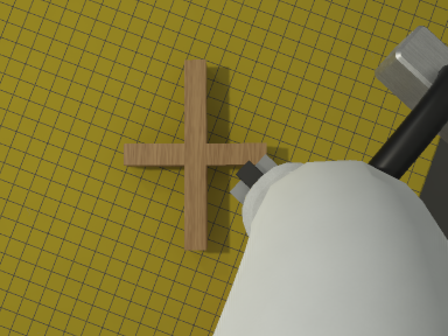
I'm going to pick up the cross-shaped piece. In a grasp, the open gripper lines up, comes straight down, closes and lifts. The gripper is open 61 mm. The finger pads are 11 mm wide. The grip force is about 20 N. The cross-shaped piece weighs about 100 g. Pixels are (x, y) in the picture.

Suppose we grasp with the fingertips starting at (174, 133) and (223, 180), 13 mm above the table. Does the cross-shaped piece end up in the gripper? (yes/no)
yes
